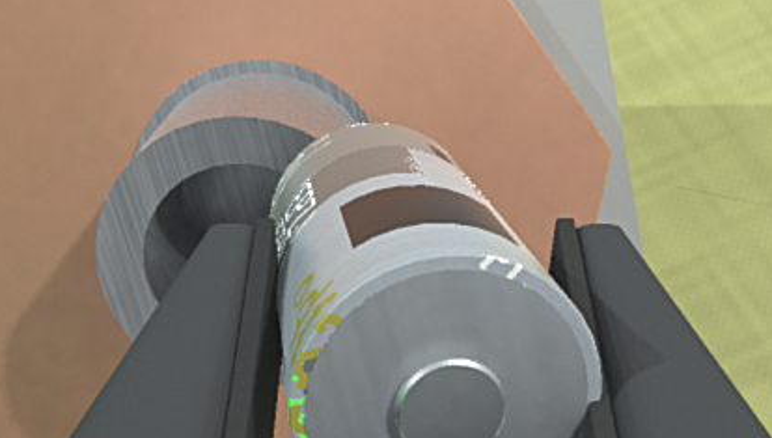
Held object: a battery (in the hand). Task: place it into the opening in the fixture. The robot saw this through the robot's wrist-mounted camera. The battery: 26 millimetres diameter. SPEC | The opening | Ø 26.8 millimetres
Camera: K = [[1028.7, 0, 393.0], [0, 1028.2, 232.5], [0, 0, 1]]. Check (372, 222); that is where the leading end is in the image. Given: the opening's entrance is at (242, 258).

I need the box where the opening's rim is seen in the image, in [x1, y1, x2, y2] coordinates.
[143, 164, 339, 347]
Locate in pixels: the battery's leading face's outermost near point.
(385, 122)
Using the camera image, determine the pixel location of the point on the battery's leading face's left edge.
(269, 213)
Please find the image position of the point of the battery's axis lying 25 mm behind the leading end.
(402, 293)
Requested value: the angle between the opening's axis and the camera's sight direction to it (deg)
20
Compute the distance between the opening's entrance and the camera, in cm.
14.2 cm
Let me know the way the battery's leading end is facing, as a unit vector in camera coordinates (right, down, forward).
[-0.14, -0.31, 0.94]
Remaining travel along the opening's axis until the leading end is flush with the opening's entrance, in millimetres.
8 mm
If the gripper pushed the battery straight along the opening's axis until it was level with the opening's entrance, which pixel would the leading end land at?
(370, 203)
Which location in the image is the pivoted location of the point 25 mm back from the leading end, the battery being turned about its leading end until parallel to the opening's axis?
(377, 294)
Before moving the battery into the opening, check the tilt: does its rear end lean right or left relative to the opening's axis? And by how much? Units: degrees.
6° right
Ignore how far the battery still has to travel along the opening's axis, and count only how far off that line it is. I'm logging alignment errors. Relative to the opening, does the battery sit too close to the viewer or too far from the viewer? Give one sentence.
It sits too close to the viewer.
